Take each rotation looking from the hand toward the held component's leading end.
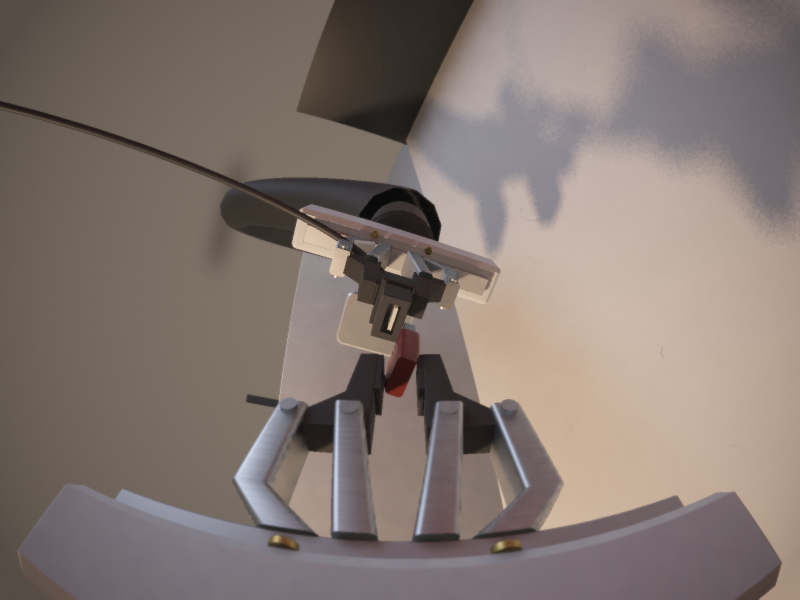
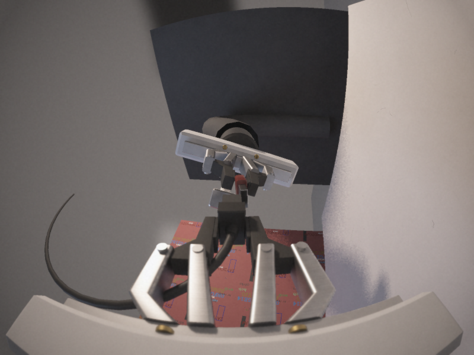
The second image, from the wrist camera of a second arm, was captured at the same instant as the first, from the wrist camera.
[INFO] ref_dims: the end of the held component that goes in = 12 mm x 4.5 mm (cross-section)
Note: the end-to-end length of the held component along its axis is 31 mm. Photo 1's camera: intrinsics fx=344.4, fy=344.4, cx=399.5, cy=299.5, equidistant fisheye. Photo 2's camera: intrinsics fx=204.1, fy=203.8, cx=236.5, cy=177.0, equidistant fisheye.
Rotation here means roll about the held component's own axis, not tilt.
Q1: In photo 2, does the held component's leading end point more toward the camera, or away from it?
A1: toward

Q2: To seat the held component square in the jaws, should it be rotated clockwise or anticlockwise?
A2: anticlockwise
